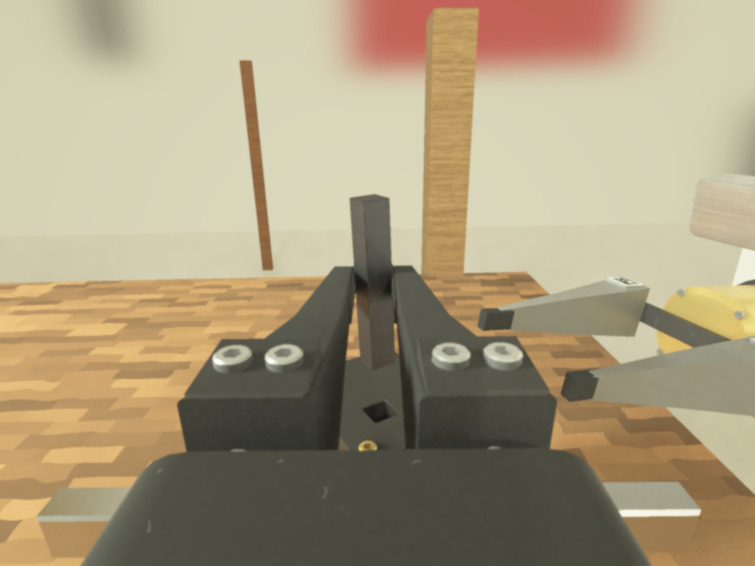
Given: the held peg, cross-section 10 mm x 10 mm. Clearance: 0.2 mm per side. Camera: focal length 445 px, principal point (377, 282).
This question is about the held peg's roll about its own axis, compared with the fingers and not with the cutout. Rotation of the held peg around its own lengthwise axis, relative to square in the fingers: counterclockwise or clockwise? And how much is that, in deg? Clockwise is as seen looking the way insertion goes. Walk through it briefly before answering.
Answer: Across its tip, its midline runs from (365, 364) to (388, 356)
Square in the fingers, that would run from (364, 361) to (390, 360)
So it's rolled about 30° counterclockwise
Final answer: counterclockwise, 30°

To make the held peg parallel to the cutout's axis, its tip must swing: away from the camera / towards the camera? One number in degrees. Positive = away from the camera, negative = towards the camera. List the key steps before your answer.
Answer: Tip at (377, 360)
50 mm back along its center line: (370, 232)
If it were straight, that would be at (375, 231)
The difference has a component of 0.5 px towards the camera
At about 0.73 px/mm, that's 0.5 / 0.73 = 0.7 mm
Its tail end leans asin(0.7 / 50) = 1° that way, so its tip points away from the camera
Final answer: -1

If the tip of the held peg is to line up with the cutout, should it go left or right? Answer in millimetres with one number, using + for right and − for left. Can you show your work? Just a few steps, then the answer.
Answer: Tip at (377, 360), cutout at (380, 410)
Gap along the axis ≈ 21.1 mm
Pushed straight in, it lands at (378, 407)
Its miss has a component of 1.9 px left
Scale that way ≈ 2.55 px/mm
Offset = 1.9 / 2.55 = 0.7 mm
Final answer: +0.7

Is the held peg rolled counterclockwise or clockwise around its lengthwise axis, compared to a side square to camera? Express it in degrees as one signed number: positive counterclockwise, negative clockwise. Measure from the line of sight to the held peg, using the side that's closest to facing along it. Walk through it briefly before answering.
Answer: Across its tip, its midline runs from (365, 364) to (388, 356)
Square to the camera, that would run from (364, 361) to (390, 360)
So it's rolled about 28° counterclockwise
Final answer: +28

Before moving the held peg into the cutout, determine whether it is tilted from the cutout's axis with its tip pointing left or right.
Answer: right

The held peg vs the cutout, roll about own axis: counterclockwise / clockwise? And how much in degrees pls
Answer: clockwise, 1°

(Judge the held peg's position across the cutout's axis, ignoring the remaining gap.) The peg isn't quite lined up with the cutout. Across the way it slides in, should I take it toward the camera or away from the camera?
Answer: toward

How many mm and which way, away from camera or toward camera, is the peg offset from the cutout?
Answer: 2.1 mm away from the camera.
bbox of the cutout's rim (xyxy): [361, 399, 398, 422]
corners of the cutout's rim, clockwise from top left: (361, 408), (384, 399), (398, 413), (375, 422)
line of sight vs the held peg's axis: 59°
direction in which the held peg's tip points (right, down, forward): [0.04, 0.93, 0.37]
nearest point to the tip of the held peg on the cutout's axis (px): (379, 363)
